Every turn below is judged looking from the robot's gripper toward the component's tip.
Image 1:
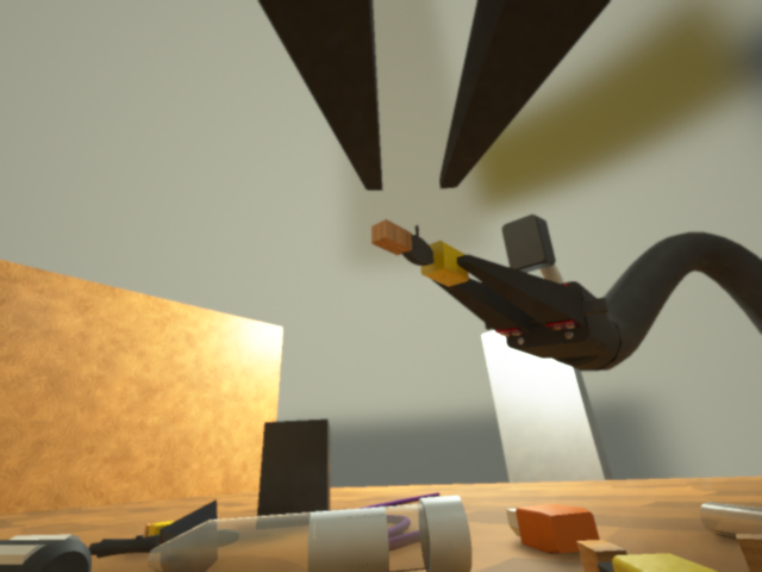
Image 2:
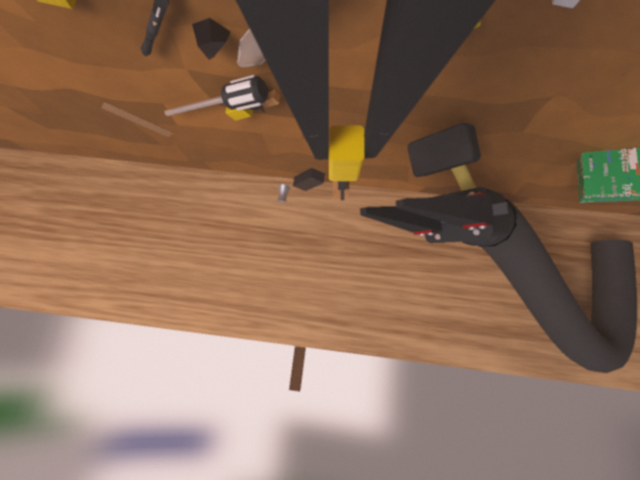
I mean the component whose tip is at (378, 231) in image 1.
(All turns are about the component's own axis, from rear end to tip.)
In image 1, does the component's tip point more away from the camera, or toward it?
Toward
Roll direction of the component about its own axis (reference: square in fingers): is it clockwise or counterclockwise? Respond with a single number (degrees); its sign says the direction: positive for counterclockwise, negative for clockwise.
-2
